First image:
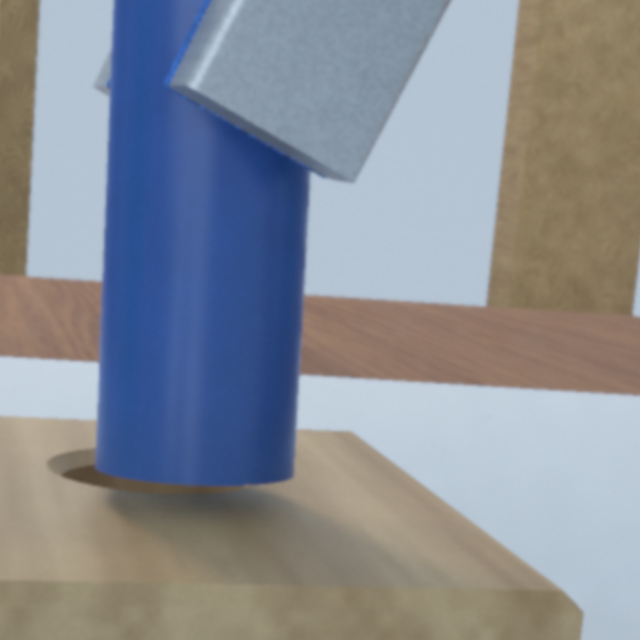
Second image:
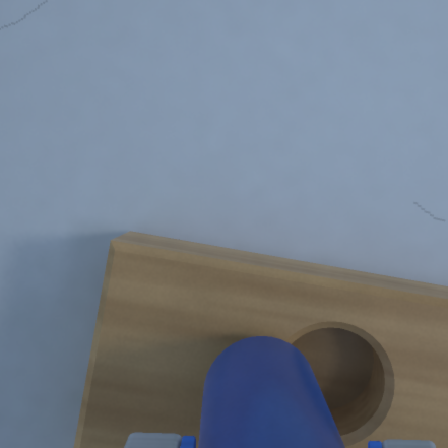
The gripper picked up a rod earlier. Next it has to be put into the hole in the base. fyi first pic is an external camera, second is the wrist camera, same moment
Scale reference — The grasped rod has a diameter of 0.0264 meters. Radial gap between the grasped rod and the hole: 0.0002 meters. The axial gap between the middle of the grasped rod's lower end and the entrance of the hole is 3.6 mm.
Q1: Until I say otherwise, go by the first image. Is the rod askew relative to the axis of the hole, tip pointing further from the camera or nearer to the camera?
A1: Nearer
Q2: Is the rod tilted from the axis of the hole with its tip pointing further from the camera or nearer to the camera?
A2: Nearer
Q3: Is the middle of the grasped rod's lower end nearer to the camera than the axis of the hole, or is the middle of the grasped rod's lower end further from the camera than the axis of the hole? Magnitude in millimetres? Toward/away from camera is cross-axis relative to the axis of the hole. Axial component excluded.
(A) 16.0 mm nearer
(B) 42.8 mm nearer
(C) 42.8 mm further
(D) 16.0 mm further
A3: A
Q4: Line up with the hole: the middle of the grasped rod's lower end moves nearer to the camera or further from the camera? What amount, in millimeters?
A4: 16.0 mm further
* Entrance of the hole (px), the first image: (154, 469)
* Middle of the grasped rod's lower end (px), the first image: (195, 470)
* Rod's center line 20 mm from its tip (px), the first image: (202, 319)
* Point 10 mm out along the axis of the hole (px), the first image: (159, 400)
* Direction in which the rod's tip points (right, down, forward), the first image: [-0.05, 0.99, 0.11]
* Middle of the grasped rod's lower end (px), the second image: (260, 392)
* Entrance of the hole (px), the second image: (331, 385)
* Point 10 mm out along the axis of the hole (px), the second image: (335, 400)
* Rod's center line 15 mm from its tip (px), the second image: (264, 417)
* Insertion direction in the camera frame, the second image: [-0.03, -0.01, 1.00]
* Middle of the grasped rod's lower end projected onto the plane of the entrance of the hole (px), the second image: (260, 386)
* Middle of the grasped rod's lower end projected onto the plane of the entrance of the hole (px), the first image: (193, 496)
